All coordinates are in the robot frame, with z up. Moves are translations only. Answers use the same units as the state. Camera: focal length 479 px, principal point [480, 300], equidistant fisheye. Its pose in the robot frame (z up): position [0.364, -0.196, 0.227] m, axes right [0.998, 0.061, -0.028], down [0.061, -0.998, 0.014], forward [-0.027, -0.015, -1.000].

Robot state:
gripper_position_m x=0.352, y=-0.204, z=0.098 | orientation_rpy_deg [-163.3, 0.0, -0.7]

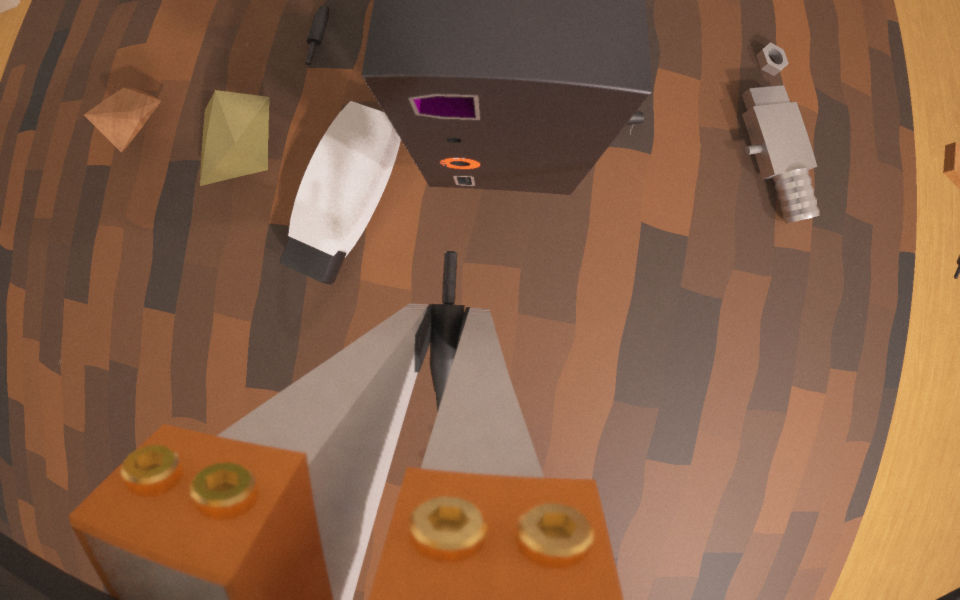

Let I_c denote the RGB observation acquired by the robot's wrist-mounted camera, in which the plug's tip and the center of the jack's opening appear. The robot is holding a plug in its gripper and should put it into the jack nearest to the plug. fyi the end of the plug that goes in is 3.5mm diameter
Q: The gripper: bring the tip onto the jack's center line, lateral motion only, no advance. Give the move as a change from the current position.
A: x=-0.001, y=0.000, z=0.002
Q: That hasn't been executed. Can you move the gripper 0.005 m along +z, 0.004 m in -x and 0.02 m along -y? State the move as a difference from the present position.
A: x=-0.004, y=-0.020, z=0.005
